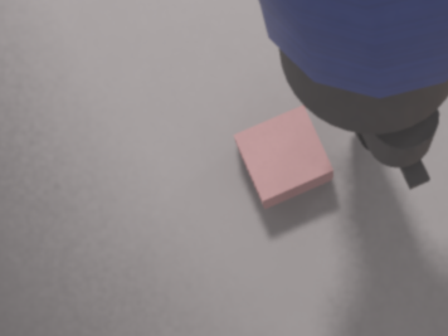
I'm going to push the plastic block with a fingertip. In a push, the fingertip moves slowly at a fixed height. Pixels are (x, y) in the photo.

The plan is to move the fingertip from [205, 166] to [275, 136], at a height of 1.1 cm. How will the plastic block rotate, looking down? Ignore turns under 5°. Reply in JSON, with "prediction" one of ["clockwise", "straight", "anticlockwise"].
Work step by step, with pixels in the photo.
In the photo, it goes mostly right.
The center of mass is at [283, 157].
The push's line passes above the center of mass.
Pushing right, above the center of mass, turns it clockwise.
Answer: {"prediction": "clockwise"}
